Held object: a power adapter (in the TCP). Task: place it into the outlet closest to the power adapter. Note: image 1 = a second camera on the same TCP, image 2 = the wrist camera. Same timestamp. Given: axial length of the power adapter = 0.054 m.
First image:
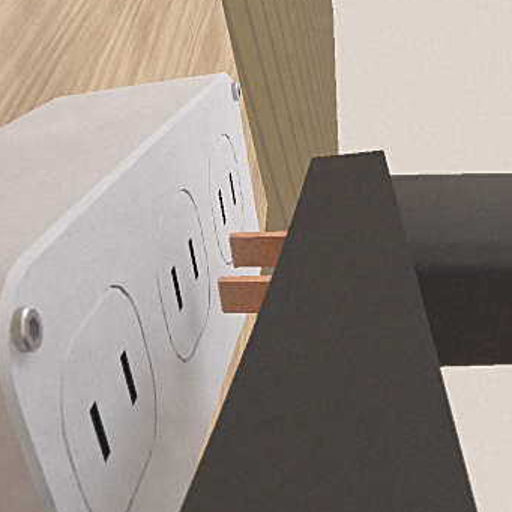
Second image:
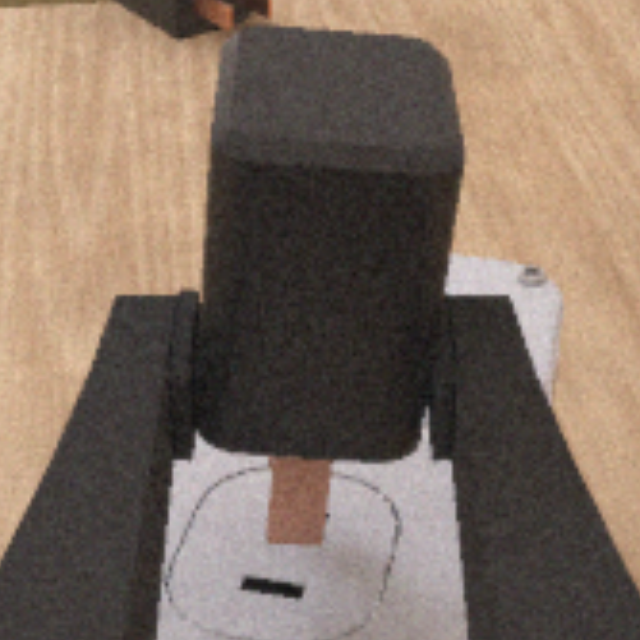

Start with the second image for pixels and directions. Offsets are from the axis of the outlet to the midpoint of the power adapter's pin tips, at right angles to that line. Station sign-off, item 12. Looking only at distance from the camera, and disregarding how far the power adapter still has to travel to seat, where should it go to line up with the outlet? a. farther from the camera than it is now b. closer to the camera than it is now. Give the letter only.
b

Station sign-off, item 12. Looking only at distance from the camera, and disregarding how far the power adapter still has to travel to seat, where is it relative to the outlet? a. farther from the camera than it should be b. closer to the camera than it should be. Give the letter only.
a

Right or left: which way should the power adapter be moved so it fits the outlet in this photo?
left

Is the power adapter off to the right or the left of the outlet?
It's off to the right.

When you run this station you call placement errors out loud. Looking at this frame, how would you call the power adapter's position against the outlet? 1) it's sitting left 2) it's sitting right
2

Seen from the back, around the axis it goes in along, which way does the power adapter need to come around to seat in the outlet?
Clockwise

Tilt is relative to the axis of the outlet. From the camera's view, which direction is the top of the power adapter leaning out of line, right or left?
Right

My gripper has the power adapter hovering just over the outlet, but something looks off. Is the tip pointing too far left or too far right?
Too far left.

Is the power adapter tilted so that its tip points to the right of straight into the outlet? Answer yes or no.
no
